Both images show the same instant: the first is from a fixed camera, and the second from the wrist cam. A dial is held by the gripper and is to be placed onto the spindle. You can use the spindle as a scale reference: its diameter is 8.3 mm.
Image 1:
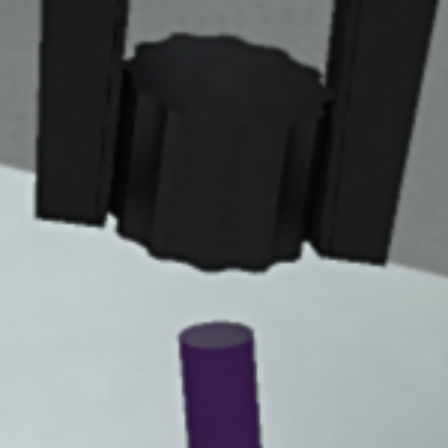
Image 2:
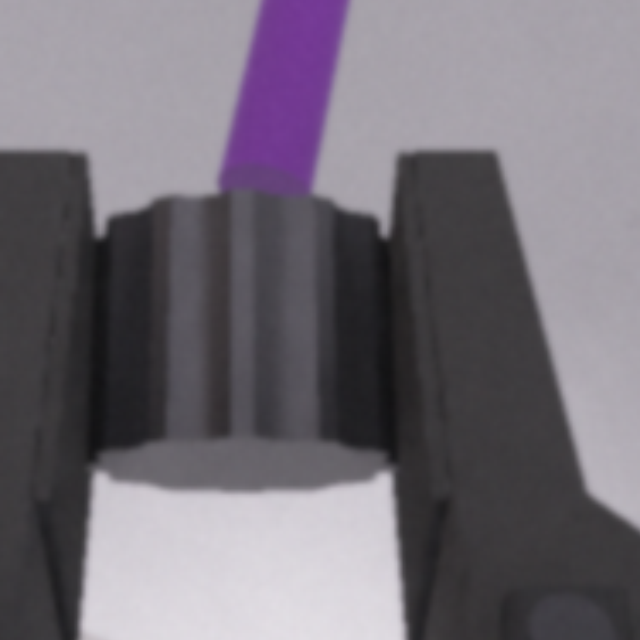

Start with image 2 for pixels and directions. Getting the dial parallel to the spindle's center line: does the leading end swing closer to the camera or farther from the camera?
farther
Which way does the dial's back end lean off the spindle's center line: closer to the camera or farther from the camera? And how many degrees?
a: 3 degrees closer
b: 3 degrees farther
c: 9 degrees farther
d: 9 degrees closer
c
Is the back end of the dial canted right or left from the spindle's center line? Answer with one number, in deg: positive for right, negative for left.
12
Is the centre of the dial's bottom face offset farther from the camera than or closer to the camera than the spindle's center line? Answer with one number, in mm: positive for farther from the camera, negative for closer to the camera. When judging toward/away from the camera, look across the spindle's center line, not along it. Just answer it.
-8.7
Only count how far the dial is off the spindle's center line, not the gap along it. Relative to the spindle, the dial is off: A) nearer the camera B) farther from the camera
A
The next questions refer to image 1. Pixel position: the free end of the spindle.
(216, 334)
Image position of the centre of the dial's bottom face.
(209, 223)
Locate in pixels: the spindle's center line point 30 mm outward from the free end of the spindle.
(195, 67)
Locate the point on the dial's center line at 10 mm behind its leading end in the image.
(220, 142)
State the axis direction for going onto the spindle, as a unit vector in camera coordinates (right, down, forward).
[0.00, 0.88, 0.47]
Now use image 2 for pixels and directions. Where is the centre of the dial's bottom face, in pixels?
(242, 241)
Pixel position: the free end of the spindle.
(263, 190)
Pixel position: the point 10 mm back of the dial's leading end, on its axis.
(242, 367)
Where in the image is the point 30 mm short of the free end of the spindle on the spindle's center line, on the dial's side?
(190, 524)
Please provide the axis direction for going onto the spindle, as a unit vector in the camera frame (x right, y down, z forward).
[0.19, -0.84, 0.51]
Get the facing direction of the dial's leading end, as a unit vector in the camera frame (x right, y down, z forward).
[0.00, -0.93, 0.37]
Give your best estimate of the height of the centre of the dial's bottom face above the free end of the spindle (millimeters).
9.9
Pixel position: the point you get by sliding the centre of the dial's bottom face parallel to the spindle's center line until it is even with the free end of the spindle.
(266, 135)
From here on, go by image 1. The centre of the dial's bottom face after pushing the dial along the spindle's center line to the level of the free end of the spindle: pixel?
(215, 307)
